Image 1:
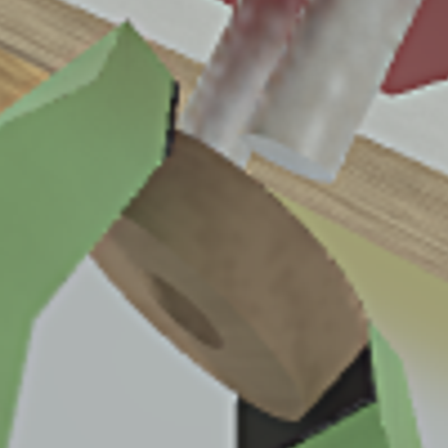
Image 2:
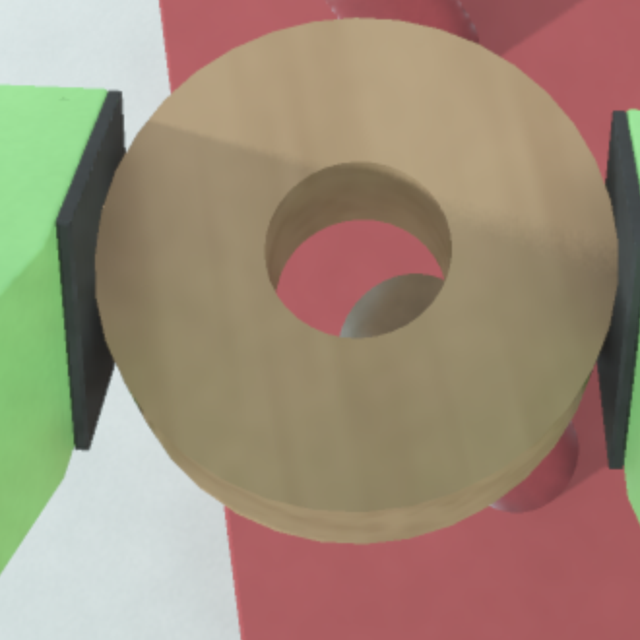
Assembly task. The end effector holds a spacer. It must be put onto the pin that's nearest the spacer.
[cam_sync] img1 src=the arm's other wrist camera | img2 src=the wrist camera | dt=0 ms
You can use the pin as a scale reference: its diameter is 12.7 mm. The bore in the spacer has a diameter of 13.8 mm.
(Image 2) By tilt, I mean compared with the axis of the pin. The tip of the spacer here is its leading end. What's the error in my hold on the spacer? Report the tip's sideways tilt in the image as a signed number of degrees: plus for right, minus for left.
-19°
